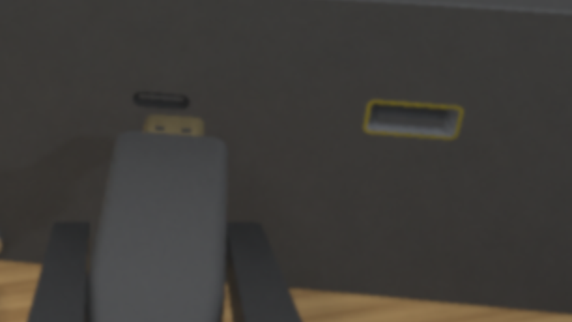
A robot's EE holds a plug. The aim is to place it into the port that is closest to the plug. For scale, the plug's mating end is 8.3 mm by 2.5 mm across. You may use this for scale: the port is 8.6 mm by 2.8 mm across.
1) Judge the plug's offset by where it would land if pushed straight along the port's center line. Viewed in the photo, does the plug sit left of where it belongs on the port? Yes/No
No

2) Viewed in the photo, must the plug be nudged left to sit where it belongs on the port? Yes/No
Yes

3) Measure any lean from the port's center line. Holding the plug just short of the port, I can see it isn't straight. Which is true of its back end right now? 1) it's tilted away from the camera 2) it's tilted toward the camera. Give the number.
2

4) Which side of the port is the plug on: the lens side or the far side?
the lens side
